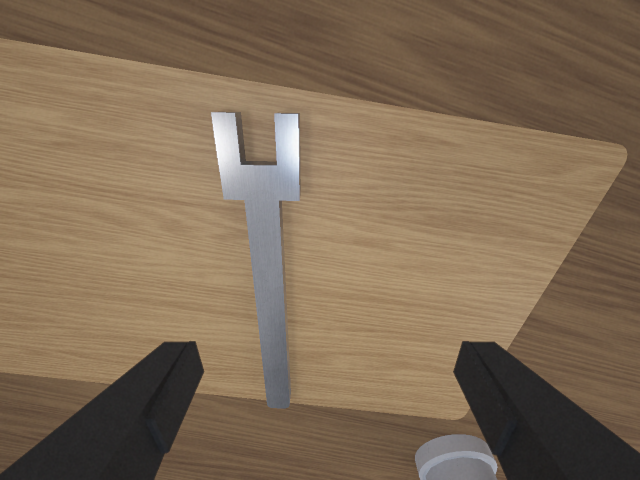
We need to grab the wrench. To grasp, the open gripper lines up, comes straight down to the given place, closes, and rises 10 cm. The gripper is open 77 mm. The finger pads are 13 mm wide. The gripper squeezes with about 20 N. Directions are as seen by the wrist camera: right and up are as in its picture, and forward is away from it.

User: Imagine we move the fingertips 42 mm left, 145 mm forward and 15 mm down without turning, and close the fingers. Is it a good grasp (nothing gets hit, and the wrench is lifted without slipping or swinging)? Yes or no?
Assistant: Yes
